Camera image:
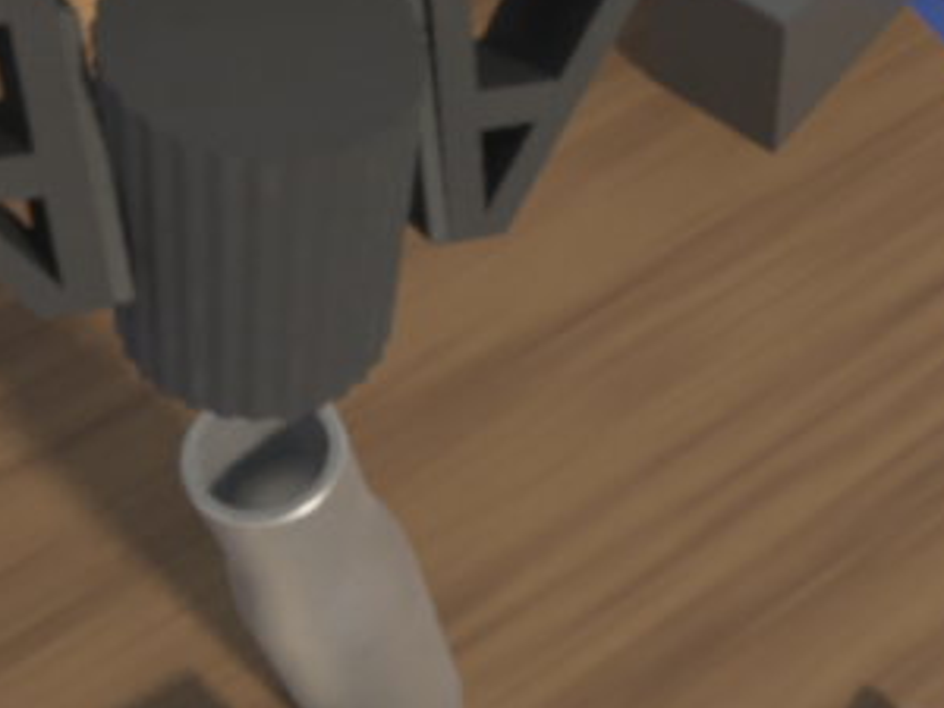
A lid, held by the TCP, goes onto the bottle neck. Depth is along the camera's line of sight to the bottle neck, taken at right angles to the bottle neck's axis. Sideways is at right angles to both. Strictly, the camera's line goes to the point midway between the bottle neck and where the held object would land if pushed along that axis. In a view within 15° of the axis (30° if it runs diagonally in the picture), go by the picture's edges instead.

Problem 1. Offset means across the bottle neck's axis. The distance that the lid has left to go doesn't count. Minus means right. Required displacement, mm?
5 mm

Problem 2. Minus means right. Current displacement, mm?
-5 mm

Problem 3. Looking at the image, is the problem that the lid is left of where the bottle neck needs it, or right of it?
It's right of it.

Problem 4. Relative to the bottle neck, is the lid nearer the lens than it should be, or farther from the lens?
Nearer

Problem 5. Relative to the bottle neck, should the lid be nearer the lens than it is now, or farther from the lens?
Farther

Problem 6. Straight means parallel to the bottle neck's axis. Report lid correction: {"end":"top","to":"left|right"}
{"end":"top","to":"left"}
